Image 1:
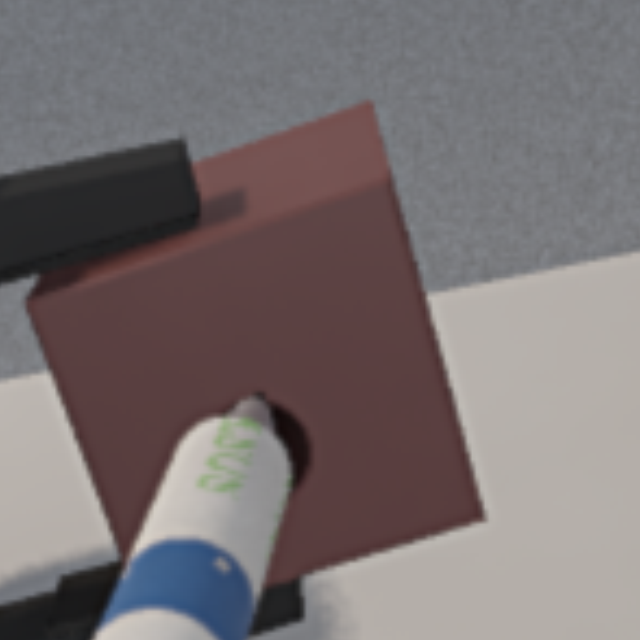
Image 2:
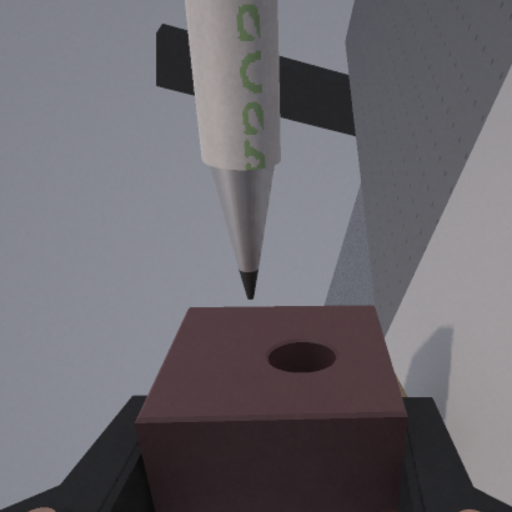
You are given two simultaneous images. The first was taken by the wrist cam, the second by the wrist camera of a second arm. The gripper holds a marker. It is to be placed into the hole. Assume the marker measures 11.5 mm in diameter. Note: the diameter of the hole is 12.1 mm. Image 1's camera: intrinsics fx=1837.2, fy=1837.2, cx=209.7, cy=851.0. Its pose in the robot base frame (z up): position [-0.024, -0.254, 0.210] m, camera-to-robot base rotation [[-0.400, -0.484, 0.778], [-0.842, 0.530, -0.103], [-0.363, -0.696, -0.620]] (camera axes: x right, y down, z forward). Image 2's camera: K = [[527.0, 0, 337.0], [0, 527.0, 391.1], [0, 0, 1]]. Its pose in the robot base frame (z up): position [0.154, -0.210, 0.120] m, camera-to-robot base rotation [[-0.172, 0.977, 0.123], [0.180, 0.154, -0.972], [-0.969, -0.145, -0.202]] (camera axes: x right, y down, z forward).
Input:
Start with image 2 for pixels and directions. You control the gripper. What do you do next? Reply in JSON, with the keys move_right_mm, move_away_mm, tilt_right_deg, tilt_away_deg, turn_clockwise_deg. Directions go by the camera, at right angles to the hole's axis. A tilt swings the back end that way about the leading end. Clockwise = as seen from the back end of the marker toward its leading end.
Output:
{"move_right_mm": 8.5, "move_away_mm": -4.0, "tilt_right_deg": -1, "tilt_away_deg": 7, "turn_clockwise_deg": 0}
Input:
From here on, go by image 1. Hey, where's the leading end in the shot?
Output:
x=259, y=396
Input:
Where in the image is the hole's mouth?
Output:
x=256, y=455
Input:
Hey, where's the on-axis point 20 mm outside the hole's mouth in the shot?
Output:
x=252, y=511
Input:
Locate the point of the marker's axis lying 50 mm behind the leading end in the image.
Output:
x=190, y=589
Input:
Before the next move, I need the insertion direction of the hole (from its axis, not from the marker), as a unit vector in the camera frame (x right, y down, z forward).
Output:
[0.04, -0.48, 0.87]
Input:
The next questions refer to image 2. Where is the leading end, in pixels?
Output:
x=250, y=298
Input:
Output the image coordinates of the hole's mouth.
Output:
x=302, y=354
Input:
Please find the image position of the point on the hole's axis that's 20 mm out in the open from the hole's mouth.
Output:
x=298, y=243
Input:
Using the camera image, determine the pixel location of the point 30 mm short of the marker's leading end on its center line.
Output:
x=238, y=105
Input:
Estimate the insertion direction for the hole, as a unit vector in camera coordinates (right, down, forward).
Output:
[-0.01, 0.85, 0.53]
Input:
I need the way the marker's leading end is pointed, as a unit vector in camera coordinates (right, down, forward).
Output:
[-0.05, 0.79, 0.62]
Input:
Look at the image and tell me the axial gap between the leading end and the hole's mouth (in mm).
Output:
9.5 mm
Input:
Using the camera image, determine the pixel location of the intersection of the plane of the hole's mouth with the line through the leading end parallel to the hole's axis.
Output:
x=254, y=346
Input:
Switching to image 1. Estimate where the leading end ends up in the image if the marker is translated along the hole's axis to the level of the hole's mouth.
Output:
x=261, y=373
